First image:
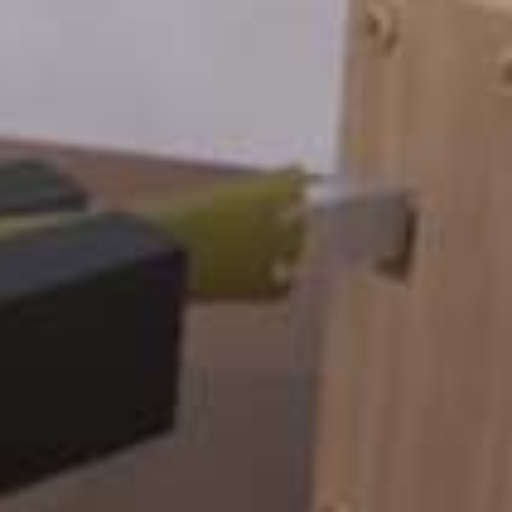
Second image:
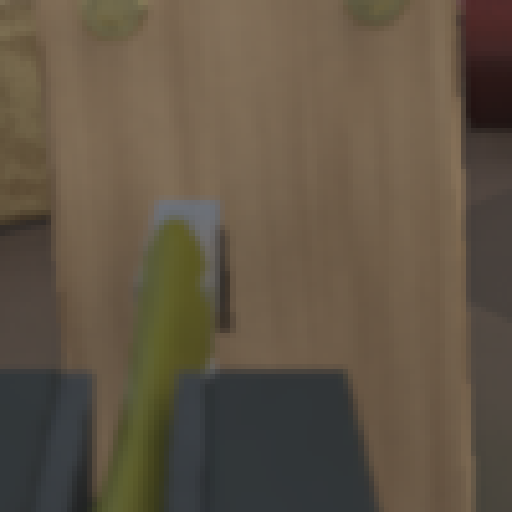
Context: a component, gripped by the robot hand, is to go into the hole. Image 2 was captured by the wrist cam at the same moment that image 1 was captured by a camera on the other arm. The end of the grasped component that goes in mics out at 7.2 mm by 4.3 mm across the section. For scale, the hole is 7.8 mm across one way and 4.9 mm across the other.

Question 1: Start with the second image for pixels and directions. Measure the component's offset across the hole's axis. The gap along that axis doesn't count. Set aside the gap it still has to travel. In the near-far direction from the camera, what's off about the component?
It's too near the camera.
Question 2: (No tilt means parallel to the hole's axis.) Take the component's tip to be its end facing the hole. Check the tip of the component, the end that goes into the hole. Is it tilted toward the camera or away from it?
Away from it
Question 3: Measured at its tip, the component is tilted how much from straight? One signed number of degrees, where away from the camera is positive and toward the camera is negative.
+3°
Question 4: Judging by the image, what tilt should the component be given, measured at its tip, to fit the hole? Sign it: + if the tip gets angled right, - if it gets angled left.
-2°
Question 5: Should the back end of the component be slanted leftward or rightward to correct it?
It should be slanted rightward.
